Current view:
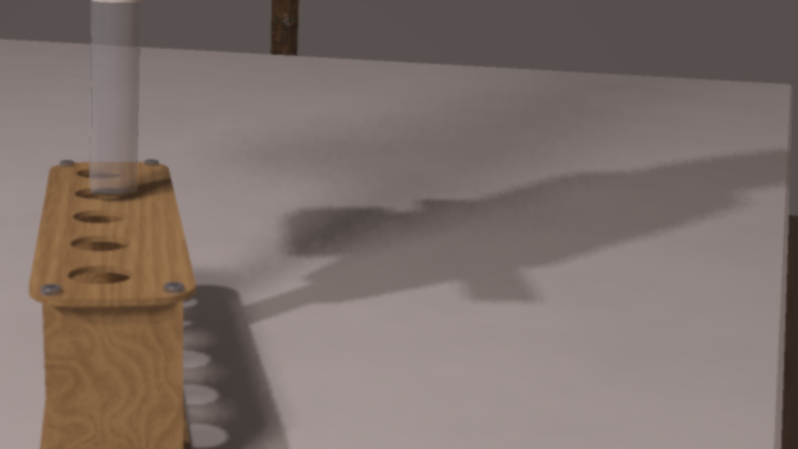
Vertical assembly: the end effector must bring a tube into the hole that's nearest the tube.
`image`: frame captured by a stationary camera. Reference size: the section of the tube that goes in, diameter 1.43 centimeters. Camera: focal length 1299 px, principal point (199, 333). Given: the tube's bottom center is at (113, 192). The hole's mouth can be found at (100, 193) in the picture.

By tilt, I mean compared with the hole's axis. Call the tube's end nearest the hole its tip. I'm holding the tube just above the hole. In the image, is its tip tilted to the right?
No
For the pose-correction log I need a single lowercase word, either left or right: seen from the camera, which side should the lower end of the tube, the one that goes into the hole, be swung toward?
right
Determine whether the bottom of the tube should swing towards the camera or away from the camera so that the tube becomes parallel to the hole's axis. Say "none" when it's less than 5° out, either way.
none
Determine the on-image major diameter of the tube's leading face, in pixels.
42 px
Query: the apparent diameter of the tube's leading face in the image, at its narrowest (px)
8 px
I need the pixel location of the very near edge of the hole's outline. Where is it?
(100, 199)
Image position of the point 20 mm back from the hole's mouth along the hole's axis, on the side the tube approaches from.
(99, 128)
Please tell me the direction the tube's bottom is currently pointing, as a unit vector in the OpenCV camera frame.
[-0.04, 0.96, 0.29]
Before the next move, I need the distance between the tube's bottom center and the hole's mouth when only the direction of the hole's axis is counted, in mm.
1.5 mm
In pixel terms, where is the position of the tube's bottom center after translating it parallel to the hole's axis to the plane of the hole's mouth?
(113, 197)
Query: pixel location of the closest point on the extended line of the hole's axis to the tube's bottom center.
(100, 188)
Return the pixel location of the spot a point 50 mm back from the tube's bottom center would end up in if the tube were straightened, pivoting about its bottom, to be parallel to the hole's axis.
(110, 22)
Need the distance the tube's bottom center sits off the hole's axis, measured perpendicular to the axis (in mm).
6.6 mm
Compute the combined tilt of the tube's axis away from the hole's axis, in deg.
2.8°
